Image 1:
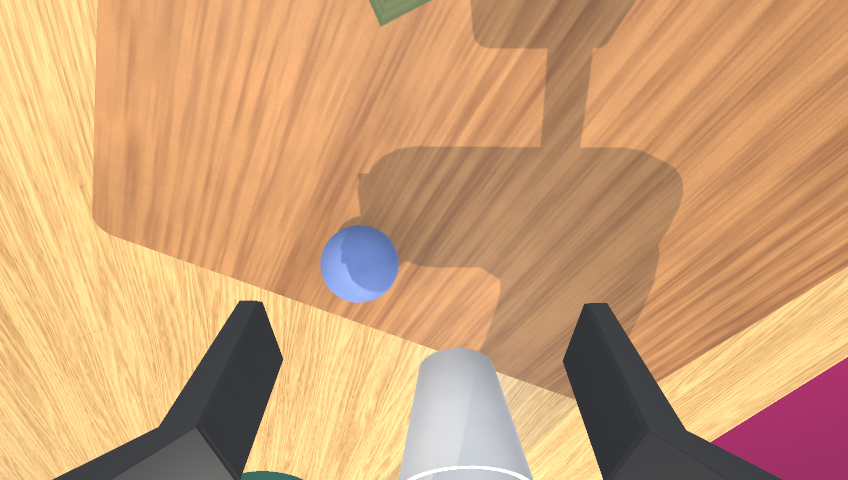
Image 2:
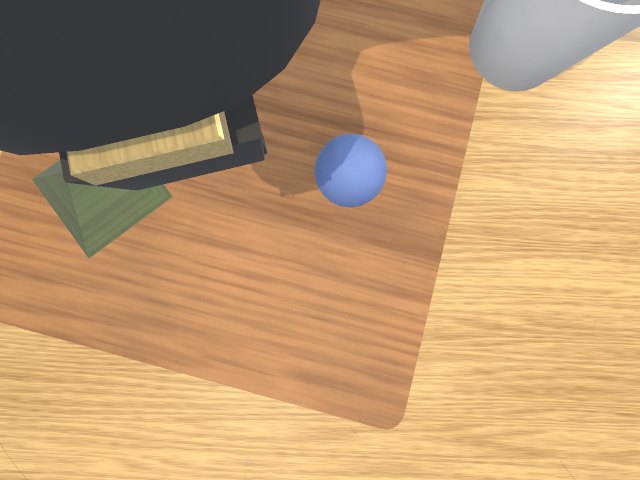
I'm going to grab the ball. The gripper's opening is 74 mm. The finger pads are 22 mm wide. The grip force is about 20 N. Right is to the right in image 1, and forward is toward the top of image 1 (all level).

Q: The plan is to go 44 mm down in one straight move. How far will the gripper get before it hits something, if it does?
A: All the way
